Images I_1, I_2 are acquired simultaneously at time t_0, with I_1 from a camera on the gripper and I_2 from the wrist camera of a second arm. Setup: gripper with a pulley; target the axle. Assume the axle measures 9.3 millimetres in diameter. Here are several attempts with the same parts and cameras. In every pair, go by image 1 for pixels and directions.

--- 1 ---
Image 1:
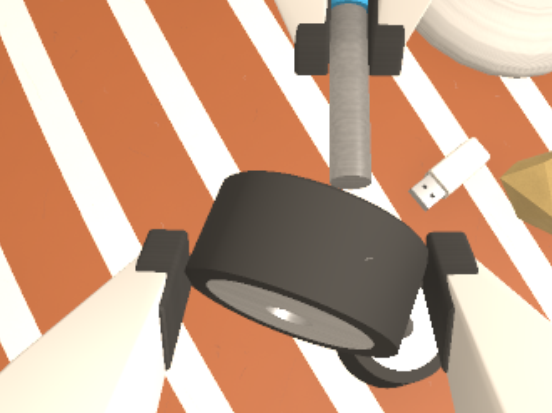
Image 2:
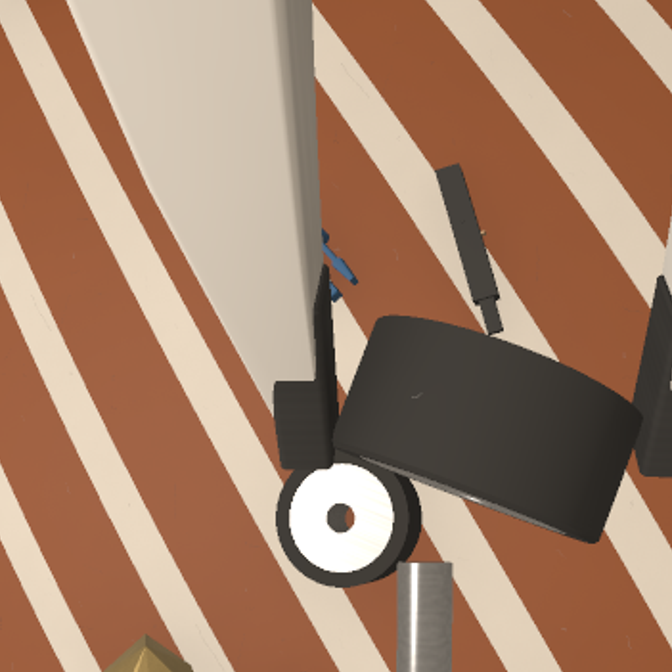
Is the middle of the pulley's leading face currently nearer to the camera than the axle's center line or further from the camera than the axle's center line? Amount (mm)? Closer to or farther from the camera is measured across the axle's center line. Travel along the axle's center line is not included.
nearer, 5.7 mm
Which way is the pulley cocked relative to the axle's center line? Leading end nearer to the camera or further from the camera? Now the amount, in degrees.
further, 3°
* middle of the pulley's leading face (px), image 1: (324, 223)

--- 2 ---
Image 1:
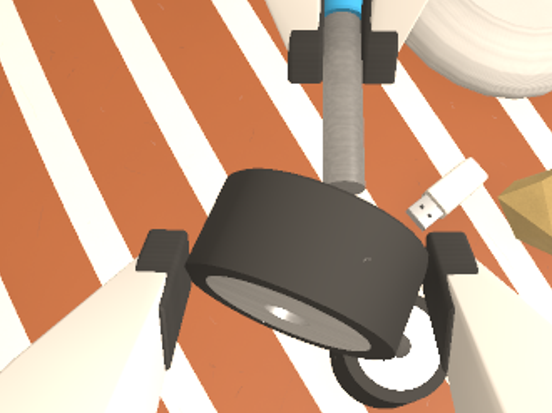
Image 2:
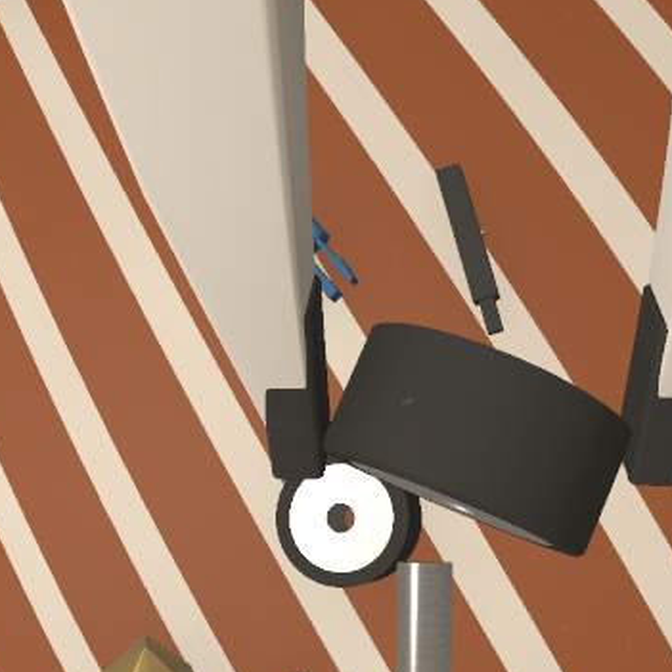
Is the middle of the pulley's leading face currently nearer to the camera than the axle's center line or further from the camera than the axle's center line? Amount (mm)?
nearer, 4.4 mm
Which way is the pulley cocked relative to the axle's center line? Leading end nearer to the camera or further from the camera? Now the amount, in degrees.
further, 1°
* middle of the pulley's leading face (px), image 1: (326, 223)

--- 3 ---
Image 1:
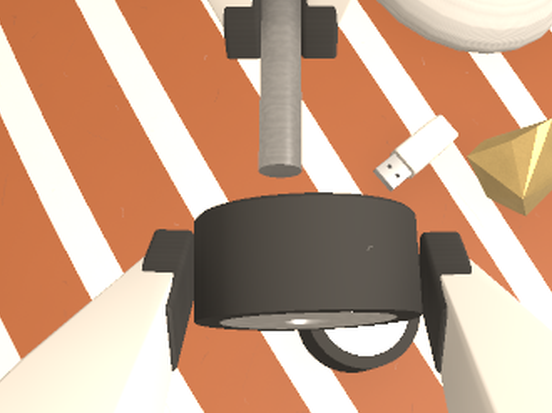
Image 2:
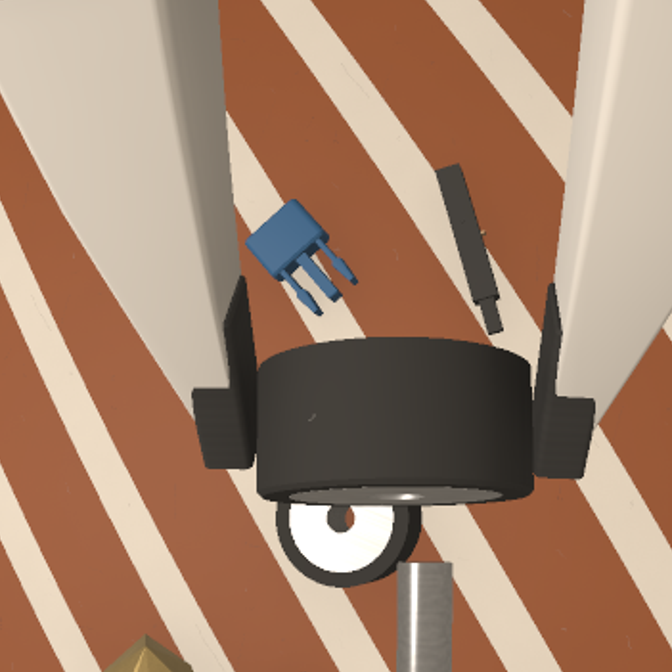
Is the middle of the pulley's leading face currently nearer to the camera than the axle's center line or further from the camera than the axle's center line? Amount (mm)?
nearer, 0.4 mm
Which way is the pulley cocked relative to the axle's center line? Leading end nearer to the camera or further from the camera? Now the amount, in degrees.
nearer, 2°
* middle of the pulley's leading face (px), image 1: (304, 219)
